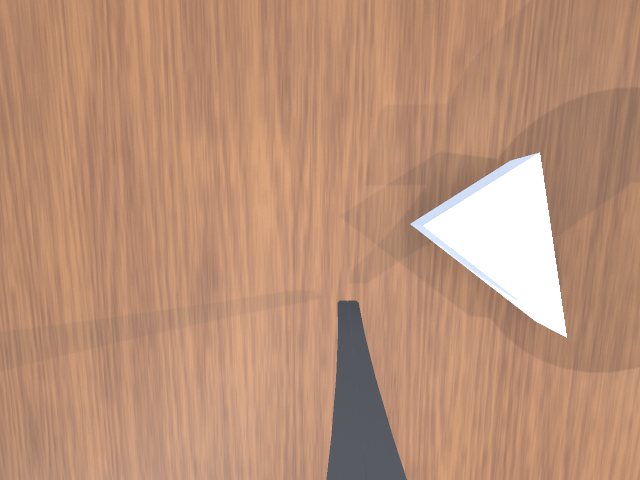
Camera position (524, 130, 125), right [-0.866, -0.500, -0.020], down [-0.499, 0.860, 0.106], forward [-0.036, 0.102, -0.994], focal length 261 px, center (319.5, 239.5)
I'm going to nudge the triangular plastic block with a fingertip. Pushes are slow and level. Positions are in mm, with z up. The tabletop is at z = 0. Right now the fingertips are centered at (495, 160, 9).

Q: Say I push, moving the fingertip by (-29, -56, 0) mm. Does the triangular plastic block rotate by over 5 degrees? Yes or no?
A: Yes

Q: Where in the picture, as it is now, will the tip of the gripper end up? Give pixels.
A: (468, 229)

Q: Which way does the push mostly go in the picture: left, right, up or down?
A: right

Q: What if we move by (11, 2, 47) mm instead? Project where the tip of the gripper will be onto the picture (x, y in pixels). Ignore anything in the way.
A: (323, 348)

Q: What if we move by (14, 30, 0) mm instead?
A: (289, 342)

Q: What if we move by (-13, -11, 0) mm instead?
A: (383, 297)

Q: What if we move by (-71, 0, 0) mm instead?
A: (478, 377)

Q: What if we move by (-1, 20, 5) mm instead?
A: (328, 344)
